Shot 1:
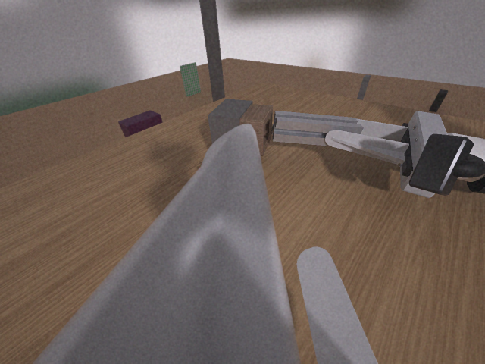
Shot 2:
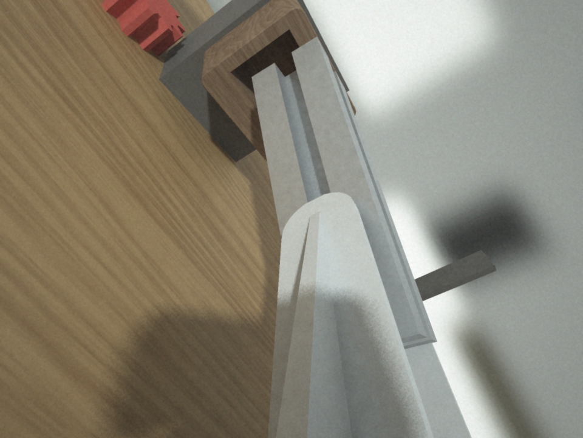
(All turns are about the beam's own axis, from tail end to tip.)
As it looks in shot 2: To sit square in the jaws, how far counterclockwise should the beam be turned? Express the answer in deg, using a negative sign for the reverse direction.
+1.5

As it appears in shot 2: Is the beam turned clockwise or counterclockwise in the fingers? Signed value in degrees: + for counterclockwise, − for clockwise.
-1.5

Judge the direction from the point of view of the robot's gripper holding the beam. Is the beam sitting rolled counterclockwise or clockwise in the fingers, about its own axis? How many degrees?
1.5° clockwise
